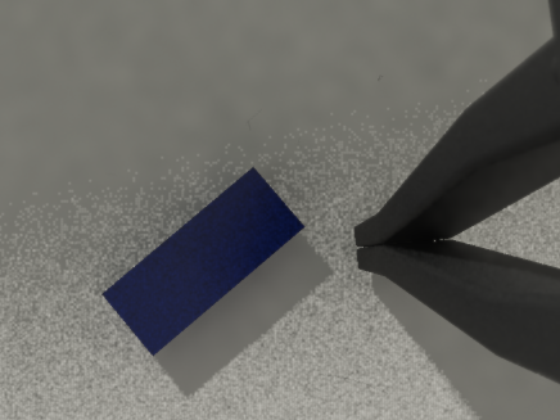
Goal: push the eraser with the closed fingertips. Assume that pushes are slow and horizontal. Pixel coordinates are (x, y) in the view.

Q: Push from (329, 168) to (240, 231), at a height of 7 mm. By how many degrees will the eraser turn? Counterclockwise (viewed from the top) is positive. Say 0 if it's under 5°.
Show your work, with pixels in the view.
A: In the view, it goes mostly left.
The center of mass is at (202, 260).
The push's line passes through the center of mass.
Pushing left, through the center of mass, slides it with almost no turn.
Answer: 0
